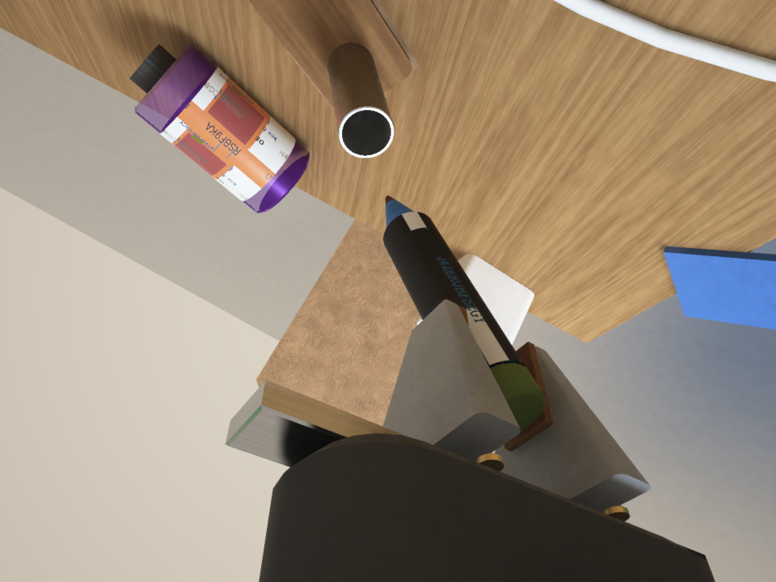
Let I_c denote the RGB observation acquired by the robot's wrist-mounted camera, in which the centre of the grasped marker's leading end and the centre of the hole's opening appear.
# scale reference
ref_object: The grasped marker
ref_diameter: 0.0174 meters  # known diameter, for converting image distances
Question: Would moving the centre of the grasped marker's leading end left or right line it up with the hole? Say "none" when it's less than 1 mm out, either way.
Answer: left
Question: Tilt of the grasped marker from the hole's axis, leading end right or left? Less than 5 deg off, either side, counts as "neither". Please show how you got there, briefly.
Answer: Leading end at [387, 197]
50 mm back along its center line: [438, 286]
If it were straight, that would be at [411, 292]
The difference has a component of 28.4 px right
At about 3.44 px/mm, that's 28.4 / 3.44 = 8.3 mm
Its rear end leans asin(8.3 / 50) = 10° that way, so its leading end points left
Answer: left
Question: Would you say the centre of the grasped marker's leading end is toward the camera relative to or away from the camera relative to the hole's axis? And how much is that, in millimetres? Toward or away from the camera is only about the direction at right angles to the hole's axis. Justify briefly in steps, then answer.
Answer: Leading end at [387, 197], hole at [366, 133]
Gap along the axis ≈ 32.1 mm
Pushed straight in, it lands at [376, 152]
Its miss has a component of 20.5 px away from the camera
Scale that way ≈ 2.33 px/mm
Offset = 20.5 / 2.33 = 8.8 mm
Answer: away, 8.8 mm
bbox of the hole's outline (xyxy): [341, 109, 391, 155]
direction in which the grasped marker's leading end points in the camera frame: [-0.30, -0.63, 0.72]
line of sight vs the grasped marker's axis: 36 deg
